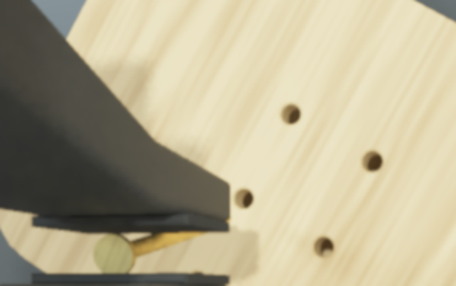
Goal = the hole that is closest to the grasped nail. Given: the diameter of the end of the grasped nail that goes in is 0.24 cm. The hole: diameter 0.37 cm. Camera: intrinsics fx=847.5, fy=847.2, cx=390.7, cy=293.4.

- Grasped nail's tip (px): x=230, y=217
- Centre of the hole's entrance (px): x=243, y=198
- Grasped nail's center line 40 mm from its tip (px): x=113, y=255
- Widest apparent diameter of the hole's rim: 21 px
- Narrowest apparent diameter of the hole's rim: 20 px
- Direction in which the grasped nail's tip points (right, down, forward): [0.19, -0.21, 0.96]
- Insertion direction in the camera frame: [0.19, 0.00, 0.98]
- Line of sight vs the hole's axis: 22°
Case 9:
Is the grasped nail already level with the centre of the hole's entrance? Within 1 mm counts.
No
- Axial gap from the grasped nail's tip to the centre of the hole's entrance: 6.7 mm
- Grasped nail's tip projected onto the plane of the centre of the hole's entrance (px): x=245, y=220
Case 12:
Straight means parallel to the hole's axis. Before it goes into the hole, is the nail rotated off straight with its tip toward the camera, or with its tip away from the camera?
It's rotated with its tip away from the camera.
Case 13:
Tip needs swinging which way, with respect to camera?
Toward the camera.
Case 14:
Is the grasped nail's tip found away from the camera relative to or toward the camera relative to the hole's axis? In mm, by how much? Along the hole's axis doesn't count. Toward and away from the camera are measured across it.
Toward, 1.3 mm
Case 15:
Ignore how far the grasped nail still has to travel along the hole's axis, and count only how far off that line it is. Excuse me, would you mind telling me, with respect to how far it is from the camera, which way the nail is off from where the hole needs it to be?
Too near the camera
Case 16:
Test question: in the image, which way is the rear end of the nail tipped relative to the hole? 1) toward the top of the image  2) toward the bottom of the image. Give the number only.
2
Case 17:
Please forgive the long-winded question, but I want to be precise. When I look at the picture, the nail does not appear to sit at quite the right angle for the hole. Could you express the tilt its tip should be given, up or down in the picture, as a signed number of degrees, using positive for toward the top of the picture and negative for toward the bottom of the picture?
-11°
